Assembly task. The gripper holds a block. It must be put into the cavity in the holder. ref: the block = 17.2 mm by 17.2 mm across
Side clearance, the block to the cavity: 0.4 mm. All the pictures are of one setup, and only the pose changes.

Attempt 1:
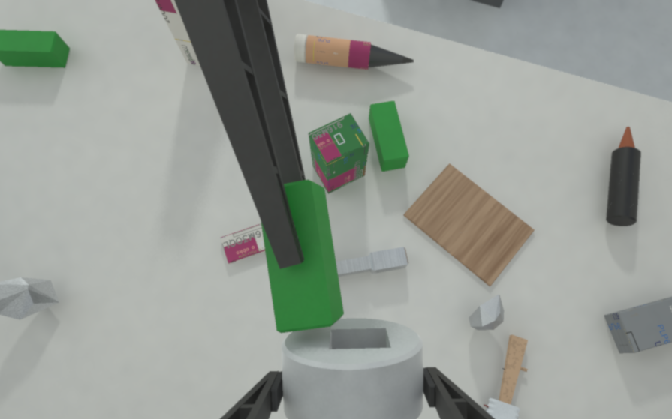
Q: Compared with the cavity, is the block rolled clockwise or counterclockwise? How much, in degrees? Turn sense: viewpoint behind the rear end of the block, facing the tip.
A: Clockwise, 10 deg
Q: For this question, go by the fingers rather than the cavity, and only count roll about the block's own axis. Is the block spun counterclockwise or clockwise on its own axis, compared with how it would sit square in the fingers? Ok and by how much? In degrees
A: Clockwise, 2 deg
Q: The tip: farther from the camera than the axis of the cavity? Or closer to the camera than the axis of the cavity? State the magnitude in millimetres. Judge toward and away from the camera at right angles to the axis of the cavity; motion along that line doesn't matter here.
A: Farther, 1.9 mm
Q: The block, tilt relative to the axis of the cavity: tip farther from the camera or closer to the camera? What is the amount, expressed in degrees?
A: Closer, 9 deg
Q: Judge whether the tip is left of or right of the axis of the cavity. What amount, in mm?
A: Left, 14.4 mm
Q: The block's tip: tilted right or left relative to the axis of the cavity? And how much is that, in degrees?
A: Right, 7 deg
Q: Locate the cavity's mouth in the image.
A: [359, 337]

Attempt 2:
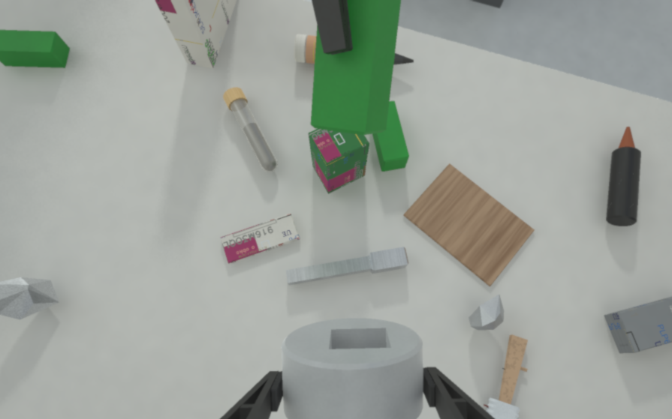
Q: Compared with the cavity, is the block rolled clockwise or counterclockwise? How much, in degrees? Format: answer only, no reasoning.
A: Clockwise, 24 deg
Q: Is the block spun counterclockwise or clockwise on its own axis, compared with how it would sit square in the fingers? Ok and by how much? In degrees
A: 0 deg
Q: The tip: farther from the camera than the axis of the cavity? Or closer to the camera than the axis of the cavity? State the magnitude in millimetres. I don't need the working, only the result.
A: Farther, 0.9 mm
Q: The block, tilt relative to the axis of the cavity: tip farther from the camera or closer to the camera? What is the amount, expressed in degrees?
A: Farther, 13 deg
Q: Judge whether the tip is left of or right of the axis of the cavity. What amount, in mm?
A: Left, 1.7 mm
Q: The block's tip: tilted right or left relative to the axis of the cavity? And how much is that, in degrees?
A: Left, 7 deg
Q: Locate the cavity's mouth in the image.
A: [359, 337]

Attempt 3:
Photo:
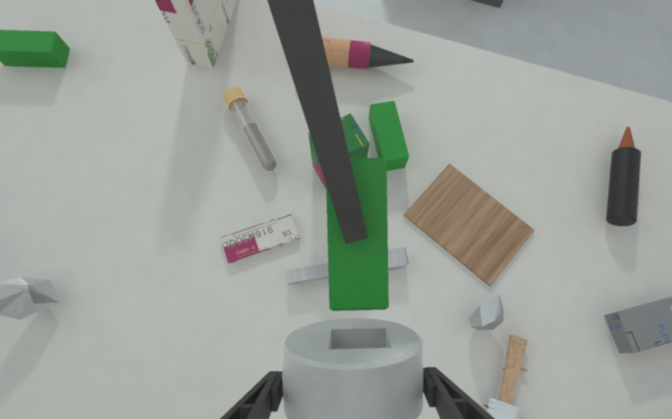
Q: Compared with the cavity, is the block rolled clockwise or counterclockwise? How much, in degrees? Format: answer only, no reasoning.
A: 0 deg
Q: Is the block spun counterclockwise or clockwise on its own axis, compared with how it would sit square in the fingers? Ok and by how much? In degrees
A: 0 deg
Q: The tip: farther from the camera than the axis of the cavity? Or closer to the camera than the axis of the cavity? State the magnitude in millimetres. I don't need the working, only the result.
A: 0.0 mm
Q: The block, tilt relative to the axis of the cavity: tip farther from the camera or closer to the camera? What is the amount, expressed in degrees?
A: 0 deg
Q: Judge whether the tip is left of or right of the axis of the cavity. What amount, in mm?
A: 0.0 mm
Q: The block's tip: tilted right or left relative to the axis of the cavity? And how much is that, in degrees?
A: 0 deg
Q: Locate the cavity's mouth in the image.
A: [359, 337]

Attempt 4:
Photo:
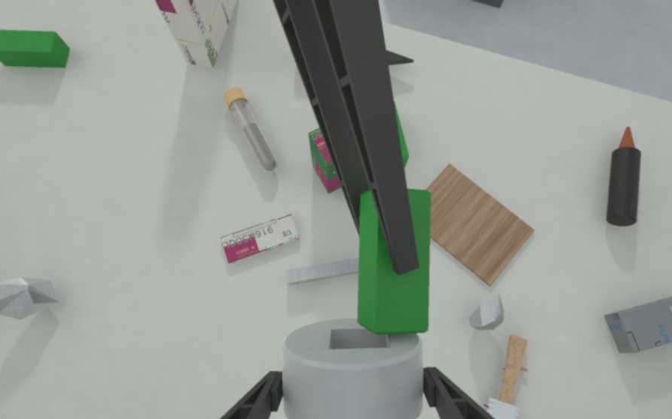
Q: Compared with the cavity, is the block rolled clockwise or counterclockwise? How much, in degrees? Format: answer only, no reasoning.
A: Counterclockwise, 17 deg
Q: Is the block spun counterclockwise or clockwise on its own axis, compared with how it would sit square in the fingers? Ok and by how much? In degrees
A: Clockwise, 1 deg
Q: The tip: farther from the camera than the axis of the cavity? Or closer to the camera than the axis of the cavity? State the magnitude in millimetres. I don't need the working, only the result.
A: Farther, 3.3 mm
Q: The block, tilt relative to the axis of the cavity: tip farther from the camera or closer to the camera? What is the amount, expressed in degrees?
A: Closer, 8 deg
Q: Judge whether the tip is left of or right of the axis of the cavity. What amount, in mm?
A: Right, 10.1 mm
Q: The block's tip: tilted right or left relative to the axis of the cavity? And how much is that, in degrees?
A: Left, 2 deg
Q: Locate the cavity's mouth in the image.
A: [359, 337]

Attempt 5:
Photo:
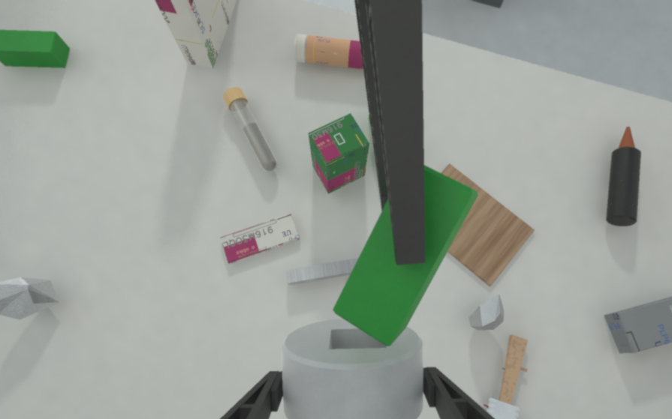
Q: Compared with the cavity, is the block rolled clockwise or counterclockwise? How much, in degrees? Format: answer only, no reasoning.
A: Clockwise, 21 deg
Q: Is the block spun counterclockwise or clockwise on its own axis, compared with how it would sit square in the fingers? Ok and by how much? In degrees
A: Clockwise, 19 deg
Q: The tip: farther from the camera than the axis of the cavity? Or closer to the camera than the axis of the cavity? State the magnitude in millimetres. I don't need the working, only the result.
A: Closer, 16.7 mm
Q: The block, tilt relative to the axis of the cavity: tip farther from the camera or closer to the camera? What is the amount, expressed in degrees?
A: Farther, 7 deg
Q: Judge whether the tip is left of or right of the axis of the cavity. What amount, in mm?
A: Right, 3.0 mm
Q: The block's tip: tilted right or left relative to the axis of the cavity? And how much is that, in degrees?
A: Left, 27 deg
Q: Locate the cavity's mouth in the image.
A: [359, 337]

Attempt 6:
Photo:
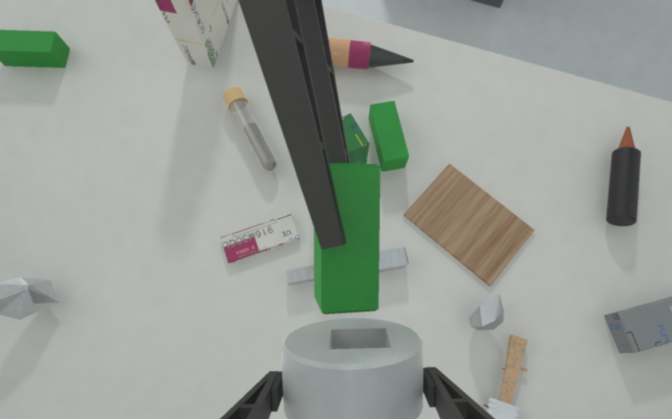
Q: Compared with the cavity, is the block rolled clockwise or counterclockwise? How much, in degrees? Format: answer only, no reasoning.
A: Counterclockwise, 12 deg
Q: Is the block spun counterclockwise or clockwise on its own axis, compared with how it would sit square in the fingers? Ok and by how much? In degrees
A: Counterclockwise, 23 deg
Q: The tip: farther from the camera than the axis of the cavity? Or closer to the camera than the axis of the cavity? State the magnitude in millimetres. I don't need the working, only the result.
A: Farther, 2.3 mm
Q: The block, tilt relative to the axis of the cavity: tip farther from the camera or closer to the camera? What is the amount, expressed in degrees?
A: Farther, 2 deg
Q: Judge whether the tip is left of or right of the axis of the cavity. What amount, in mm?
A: Left, 4.2 mm
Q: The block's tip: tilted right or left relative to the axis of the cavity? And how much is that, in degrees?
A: Left, 1 deg
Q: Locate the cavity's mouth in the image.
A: [359, 337]
